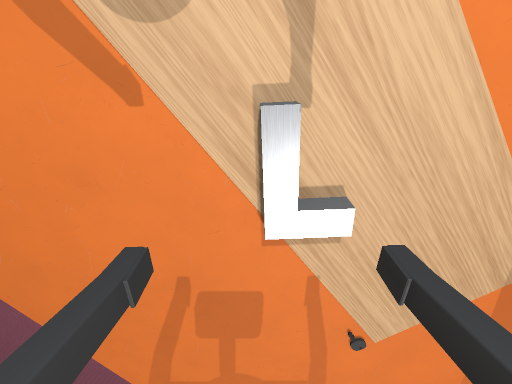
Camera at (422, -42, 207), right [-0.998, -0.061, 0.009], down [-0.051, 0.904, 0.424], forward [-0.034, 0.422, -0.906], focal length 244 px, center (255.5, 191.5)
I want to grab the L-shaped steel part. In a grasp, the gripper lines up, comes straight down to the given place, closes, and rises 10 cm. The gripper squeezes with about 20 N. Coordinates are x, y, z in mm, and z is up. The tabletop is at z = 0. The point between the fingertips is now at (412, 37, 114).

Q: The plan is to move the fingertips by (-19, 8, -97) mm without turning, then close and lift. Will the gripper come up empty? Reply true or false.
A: false
